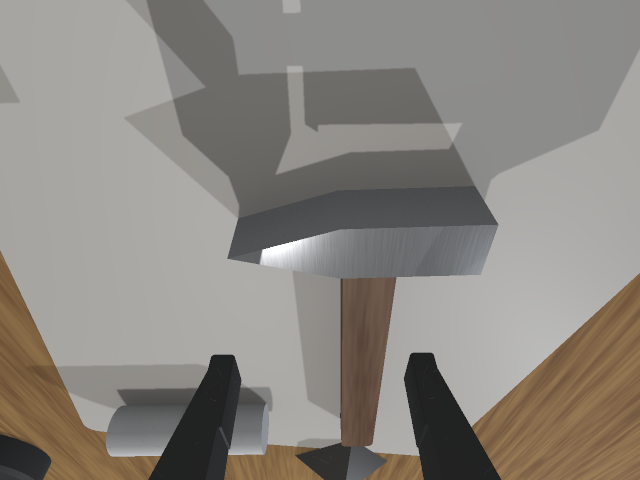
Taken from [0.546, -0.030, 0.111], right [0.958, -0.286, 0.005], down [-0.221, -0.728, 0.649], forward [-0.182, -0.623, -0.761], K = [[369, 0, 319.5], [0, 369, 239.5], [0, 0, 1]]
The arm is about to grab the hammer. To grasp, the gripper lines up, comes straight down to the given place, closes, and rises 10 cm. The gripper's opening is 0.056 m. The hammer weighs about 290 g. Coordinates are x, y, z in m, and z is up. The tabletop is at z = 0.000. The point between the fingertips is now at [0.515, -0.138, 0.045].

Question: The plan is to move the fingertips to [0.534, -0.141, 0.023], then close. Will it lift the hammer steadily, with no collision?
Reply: No

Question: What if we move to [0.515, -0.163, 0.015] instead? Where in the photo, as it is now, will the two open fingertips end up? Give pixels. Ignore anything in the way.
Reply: [274, 335] and [402, 334]

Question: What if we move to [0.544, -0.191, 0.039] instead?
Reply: [358, 406] and [491, 405]
